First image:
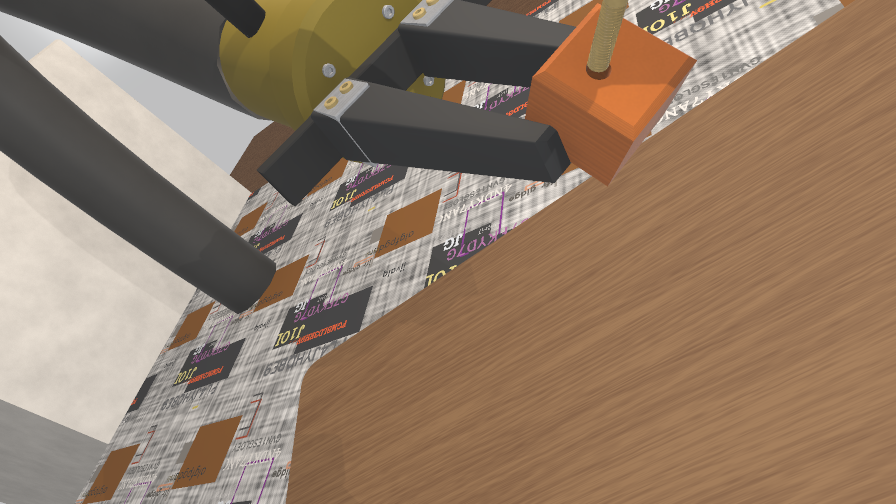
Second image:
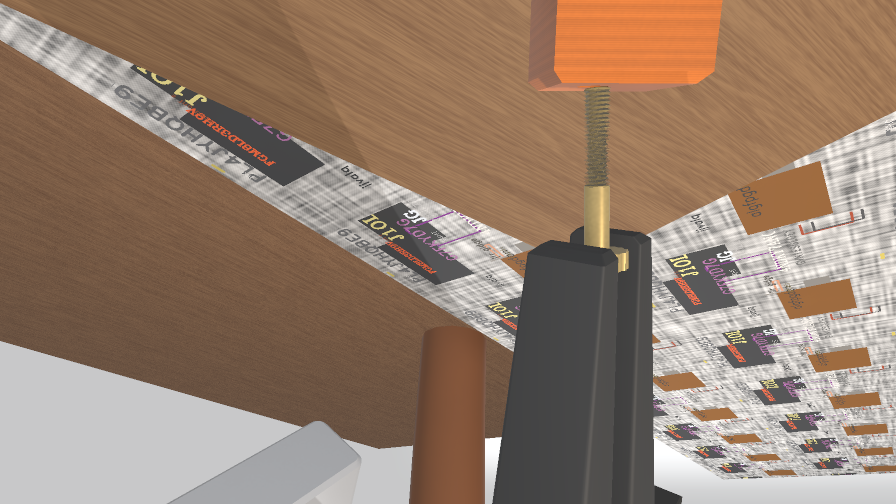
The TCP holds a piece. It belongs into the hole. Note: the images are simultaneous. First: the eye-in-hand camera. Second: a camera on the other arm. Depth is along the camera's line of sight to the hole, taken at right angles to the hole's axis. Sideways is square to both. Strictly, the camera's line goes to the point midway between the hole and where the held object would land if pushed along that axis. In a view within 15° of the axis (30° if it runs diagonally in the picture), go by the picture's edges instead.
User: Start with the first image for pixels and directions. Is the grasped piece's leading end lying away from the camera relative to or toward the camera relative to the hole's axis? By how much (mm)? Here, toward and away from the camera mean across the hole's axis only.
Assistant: Away, 0.9 mm
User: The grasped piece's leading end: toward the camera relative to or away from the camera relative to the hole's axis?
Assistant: Away
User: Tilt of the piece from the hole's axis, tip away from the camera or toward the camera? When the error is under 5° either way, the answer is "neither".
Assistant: neither
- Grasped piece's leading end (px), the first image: [597, 64]
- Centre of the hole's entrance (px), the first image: [598, 69]
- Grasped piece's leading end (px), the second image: [597, 88]
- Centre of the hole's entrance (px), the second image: [592, 86]
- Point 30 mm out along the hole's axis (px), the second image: [582, 241]
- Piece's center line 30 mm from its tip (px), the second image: [596, 245]
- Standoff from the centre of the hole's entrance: 0.3 mm
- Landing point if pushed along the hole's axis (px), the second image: [597, 86]
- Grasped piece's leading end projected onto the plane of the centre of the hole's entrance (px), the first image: [597, 65]
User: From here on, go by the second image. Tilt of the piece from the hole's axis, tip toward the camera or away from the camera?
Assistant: Away
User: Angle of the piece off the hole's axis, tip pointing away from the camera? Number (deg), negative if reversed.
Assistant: 3
